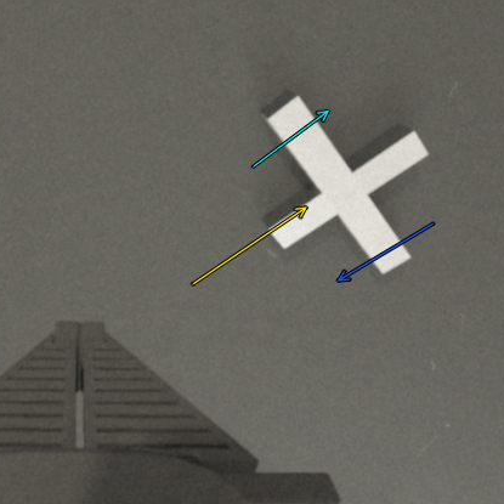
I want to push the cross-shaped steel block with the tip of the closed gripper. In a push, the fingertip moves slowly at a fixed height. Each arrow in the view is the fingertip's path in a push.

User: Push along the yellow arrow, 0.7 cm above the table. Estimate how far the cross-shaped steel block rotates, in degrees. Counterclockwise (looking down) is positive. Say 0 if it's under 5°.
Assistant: 0
